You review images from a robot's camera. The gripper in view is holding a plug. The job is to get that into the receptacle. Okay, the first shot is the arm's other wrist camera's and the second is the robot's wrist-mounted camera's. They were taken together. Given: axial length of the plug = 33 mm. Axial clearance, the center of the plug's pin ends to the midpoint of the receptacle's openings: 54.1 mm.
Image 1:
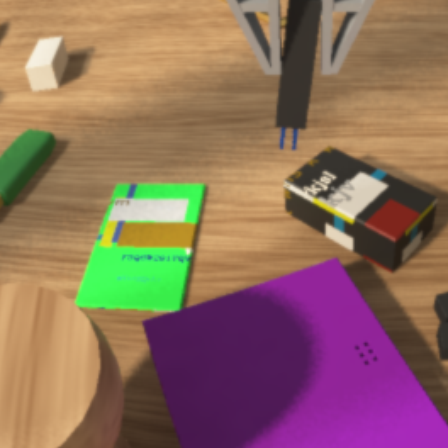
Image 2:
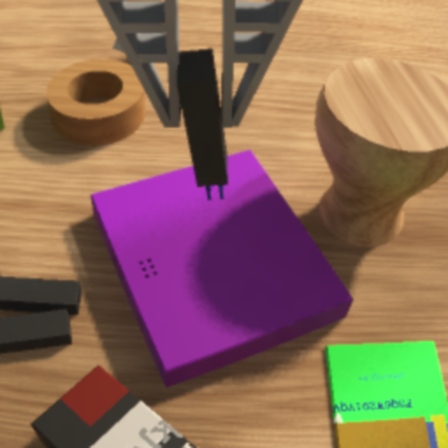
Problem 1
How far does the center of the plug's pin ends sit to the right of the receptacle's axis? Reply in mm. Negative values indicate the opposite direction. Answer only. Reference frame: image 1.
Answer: -17.8
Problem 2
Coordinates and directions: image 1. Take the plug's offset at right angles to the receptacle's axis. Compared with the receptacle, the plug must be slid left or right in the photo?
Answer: Right
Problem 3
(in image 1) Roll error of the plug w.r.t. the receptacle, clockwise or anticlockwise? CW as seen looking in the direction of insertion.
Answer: clockwise
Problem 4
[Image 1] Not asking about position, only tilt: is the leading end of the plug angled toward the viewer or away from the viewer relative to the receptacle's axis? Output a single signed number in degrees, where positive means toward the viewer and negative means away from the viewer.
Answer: 4.2
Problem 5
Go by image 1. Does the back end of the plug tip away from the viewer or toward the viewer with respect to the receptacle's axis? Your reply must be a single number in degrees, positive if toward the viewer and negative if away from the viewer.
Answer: -4.2
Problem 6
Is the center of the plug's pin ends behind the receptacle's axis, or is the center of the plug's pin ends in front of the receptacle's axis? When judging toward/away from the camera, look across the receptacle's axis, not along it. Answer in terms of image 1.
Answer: behind
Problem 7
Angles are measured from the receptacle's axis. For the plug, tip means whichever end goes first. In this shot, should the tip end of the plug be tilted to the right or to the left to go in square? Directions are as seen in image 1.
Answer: It should be tilted to the right.
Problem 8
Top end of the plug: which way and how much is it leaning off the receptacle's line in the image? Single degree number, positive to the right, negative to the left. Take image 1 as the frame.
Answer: 8.4°
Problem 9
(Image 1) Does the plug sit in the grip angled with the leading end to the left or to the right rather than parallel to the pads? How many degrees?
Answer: 6.6° left
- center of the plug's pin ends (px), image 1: (287, 141)
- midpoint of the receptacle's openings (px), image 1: (366, 352)
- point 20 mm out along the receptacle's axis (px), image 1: (370, 306)
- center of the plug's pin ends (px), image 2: (215, 188)
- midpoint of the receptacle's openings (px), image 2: (147, 268)
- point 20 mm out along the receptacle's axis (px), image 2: (144, 225)
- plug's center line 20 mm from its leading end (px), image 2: (204, 119)
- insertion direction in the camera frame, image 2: [-0.03, 0.71, 0.70]
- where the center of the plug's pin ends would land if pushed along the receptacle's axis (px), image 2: (207, 321)
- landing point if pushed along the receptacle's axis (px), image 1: (298, 299)
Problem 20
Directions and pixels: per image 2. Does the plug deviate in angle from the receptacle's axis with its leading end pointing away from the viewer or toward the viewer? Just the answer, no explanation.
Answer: away
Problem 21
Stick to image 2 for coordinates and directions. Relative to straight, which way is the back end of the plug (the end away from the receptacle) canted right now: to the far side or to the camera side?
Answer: Camera side
